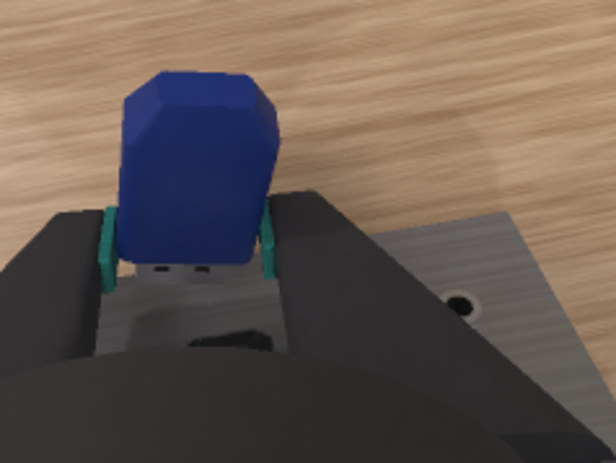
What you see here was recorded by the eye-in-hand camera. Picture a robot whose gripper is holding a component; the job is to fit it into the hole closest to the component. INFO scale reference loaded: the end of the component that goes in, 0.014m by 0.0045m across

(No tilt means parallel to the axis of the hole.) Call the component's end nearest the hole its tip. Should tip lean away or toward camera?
toward
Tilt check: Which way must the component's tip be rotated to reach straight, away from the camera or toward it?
The tip must be rotated 6° toward the camera.
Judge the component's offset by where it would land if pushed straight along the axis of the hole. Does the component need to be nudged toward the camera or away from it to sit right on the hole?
Toward it
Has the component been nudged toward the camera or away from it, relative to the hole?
Away from it
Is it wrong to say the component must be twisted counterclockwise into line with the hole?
No
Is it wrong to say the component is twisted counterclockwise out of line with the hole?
Yes
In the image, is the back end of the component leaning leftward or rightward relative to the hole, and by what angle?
Rightward, 10°
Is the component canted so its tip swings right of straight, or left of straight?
Left
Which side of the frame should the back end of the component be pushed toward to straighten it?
Left
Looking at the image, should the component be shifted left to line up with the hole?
No
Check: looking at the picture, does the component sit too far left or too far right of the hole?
Too far left
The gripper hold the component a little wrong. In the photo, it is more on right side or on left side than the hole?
Left side
